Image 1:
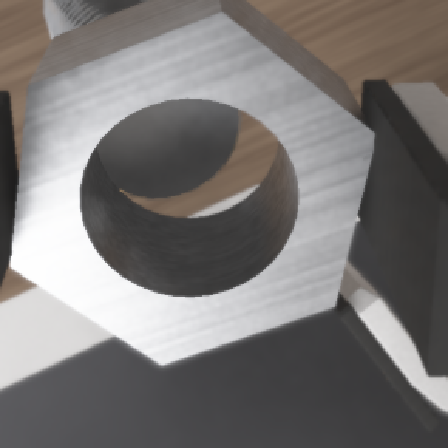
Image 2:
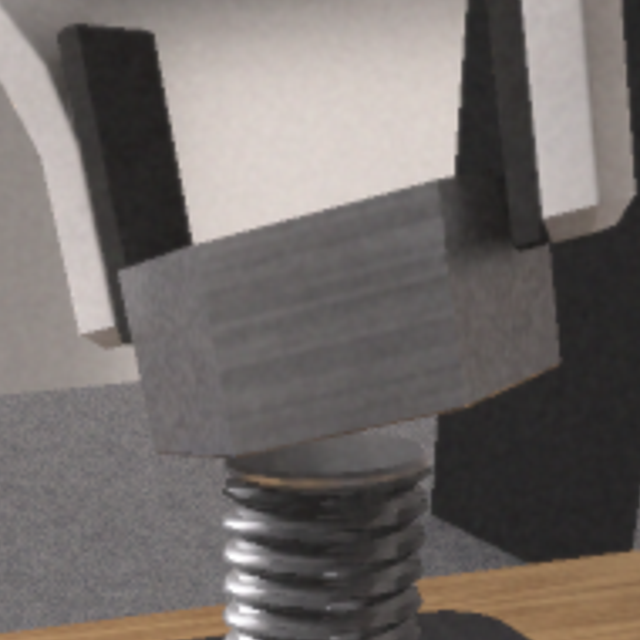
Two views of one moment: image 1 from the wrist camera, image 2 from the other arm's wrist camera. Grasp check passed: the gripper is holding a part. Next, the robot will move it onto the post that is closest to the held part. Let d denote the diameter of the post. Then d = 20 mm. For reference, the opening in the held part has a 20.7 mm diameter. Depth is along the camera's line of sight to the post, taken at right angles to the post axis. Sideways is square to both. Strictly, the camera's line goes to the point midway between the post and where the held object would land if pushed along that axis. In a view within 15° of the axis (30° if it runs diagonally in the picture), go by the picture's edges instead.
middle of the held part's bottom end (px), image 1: (187, 135)
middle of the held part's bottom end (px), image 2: (348, 412)
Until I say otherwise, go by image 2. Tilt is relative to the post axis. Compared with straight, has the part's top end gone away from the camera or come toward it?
Away
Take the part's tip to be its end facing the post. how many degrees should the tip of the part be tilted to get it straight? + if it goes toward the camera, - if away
-4°
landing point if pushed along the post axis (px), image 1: (181, 124)
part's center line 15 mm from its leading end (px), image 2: (322, 241)
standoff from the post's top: 3.6 mm
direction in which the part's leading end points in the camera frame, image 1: [-0.03, -0.34, 0.94]
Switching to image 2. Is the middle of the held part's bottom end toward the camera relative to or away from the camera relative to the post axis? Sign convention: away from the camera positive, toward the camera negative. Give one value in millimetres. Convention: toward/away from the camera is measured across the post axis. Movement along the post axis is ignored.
-0.6
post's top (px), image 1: (163, 127)
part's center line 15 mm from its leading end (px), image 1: (189, 192)
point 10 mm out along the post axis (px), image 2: (329, 340)
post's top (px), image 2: (325, 451)
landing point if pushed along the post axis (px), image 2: (347, 452)
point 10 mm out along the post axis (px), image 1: (181, 160)
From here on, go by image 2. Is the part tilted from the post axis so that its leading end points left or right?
right
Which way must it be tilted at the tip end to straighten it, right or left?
left
